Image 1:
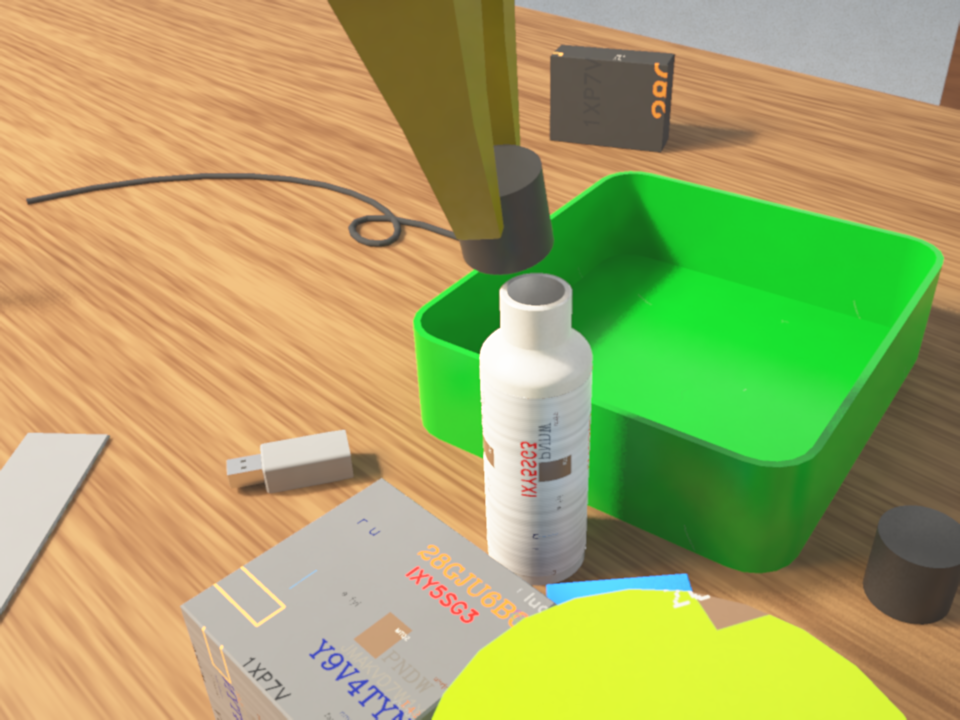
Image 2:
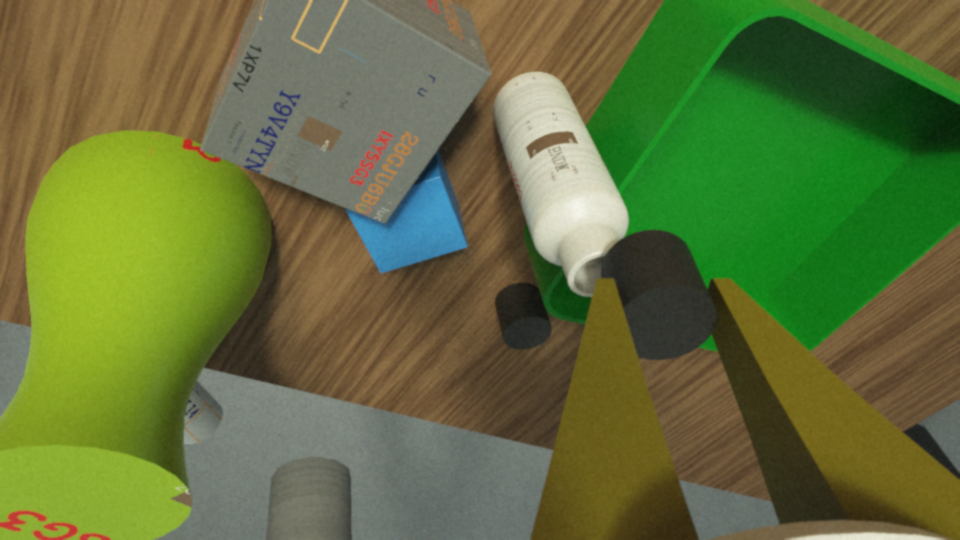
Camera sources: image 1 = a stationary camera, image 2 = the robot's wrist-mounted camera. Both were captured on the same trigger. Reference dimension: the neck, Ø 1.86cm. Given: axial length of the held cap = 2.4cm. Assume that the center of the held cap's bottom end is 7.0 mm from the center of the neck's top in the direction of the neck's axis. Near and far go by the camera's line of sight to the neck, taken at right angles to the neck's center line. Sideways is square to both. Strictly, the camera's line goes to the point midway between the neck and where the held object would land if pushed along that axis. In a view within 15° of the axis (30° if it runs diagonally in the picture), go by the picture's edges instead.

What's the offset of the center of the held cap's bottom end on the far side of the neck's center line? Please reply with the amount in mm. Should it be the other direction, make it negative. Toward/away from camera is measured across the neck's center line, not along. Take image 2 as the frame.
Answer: -3.9
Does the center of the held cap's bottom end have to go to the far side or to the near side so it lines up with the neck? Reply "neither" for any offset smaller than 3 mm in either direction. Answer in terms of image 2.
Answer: Far side
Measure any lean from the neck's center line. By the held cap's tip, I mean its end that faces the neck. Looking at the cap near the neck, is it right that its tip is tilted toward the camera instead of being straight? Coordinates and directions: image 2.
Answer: No
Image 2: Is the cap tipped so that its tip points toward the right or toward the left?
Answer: Its tip points toward the right.
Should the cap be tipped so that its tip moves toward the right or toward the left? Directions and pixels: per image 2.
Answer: Its tip should move toward the left.
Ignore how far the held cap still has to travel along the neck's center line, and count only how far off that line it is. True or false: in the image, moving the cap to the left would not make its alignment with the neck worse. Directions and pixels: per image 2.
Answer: True
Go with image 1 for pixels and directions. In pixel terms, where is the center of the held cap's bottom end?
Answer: (508, 246)
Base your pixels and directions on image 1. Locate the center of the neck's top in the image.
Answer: (535, 290)
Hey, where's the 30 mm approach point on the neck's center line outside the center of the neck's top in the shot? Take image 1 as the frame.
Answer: (535, 184)
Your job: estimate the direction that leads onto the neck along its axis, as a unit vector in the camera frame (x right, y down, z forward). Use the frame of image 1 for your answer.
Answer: [0.03, 0.82, 0.57]
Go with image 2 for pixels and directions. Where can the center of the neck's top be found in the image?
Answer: (599, 275)
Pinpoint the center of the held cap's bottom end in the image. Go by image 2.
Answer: (645, 266)
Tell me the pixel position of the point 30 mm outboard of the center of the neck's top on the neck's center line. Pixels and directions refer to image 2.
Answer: (633, 357)
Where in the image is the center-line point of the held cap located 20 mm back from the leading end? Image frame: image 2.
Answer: (662, 315)
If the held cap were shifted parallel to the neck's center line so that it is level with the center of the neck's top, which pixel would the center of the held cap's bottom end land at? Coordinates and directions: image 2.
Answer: (637, 249)
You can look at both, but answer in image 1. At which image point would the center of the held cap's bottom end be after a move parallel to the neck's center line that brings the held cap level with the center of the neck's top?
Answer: (508, 269)
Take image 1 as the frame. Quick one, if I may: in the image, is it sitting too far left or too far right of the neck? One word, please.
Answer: left
